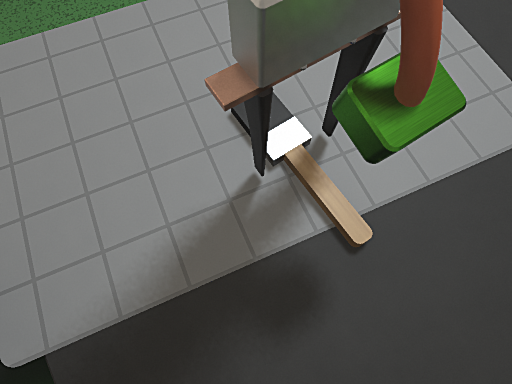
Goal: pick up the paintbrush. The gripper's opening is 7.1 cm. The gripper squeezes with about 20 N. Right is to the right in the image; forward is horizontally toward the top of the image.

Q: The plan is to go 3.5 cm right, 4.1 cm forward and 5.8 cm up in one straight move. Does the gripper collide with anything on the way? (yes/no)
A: no
